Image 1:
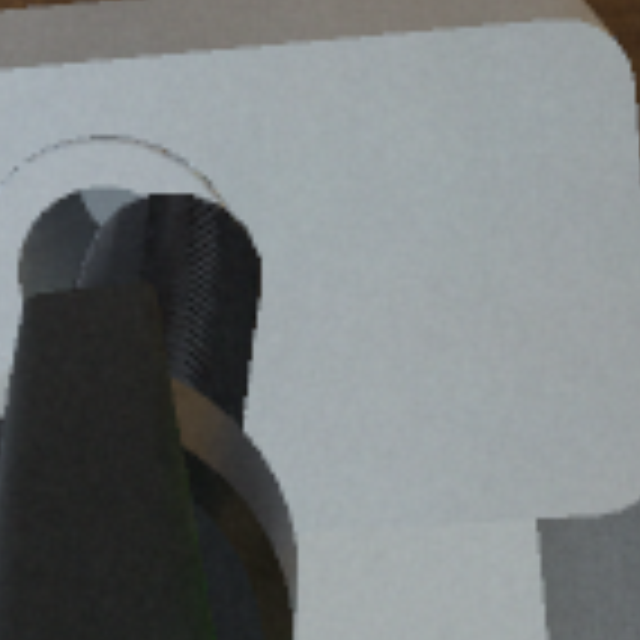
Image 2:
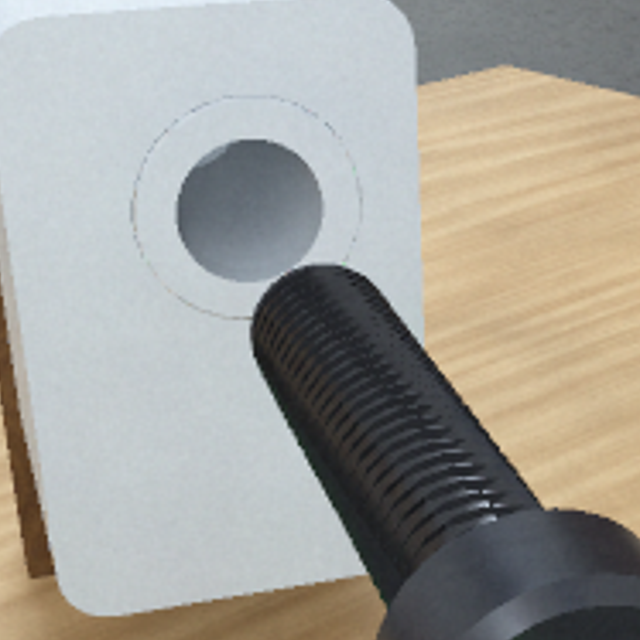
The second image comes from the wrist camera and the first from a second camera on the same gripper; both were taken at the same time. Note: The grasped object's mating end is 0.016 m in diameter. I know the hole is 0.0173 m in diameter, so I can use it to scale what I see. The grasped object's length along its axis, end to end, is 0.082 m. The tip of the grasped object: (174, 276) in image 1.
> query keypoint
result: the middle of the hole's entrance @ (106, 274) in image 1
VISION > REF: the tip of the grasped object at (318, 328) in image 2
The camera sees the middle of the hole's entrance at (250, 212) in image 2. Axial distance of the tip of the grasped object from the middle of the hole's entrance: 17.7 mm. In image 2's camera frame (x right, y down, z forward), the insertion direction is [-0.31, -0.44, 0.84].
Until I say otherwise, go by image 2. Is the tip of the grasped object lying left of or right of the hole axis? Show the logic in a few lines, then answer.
Tip at (318, 328), hole at (250, 212)
Gap along the axis ≈ 17.7 mm
Pushed straight in, it lands at (284, 276)
Its miss has a component of 29.5 px right
Scale that way ≈ 8.44 px/mm
Offset = 29.5 / 8.44 = 3.5 mm
So: right

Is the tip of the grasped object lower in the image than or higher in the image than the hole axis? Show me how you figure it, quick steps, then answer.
Tip at (318, 328), hole at (250, 212)
Gap along the axis ≈ 17.7 mm
Pushed straight in, it lands at (284, 276)
Its miss has a component of 67.7 px down in the image
Scale that way ≈ 8.14 px/mm
Offset = 67.7 / 8.14 = 8.3 mm
So: lower

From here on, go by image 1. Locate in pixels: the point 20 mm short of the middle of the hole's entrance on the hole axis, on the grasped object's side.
(82, 327)

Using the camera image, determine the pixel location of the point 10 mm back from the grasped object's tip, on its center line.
(165, 304)

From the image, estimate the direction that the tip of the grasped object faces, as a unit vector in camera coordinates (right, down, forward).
[0.13, -0.13, 0.98]

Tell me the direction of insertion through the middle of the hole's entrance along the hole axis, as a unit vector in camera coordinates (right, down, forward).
[0.13, -0.13, 0.98]

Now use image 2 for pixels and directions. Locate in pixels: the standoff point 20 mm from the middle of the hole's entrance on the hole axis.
(287, 266)

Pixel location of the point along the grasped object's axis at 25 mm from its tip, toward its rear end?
(375, 417)

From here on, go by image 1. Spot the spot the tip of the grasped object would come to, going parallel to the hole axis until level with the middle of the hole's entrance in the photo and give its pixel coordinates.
(188, 233)
